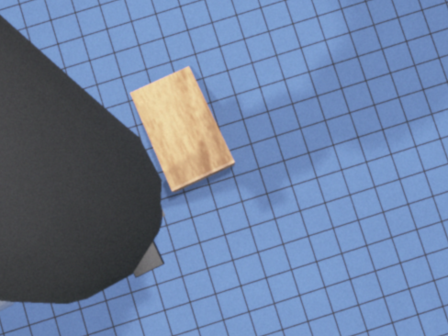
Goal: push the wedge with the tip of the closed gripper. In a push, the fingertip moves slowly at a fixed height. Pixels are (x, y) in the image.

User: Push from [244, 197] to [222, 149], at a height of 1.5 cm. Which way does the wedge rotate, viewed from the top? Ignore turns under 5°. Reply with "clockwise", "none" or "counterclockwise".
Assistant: counterclockwise
